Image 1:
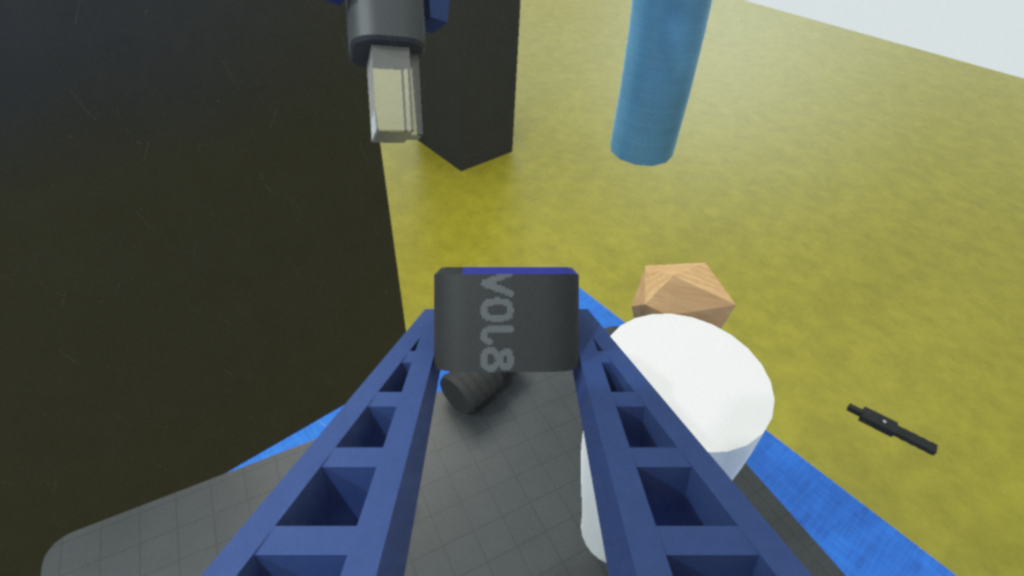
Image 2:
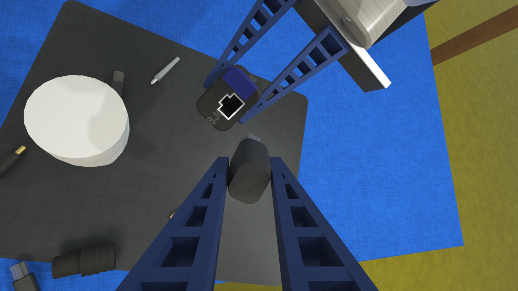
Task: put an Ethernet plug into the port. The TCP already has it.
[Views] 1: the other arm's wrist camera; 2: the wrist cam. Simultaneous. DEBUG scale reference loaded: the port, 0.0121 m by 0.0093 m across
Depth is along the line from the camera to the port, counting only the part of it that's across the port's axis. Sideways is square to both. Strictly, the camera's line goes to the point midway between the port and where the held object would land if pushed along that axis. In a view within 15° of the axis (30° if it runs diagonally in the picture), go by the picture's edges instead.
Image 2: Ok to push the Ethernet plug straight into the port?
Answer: No. Swing the Ethernet plug's rear end 4° to the left and 4° away from the viewer, pivoting on its tip. Roll it 19° clockwise, as seen from its rear end. Move the Ethernet plug 16.8 mm to the left and 7.0 mm toward the viewer. Then push it straight in.
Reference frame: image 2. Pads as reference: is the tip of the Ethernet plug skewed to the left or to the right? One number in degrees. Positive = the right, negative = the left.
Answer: 0
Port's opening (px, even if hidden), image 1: (487, 269)
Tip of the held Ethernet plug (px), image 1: (391, 137)
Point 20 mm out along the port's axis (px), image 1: (487, 164)
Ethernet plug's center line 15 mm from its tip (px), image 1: (387, 55)
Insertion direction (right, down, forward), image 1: [0.00, 1.00, 0.01]
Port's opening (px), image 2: (231, 106)
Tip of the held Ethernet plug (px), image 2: (249, 145)
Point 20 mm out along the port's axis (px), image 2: (224, 115)
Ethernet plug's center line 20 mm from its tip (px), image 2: (249, 162)
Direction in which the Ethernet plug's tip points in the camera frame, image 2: [-0.02, -0.33, 0.94]
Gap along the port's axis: 25.2 mm
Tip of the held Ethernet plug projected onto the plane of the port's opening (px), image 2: (253, 129)
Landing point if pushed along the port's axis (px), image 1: (392, 269)
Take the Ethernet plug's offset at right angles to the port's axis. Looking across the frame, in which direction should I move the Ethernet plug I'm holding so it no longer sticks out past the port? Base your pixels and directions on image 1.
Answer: To the right.
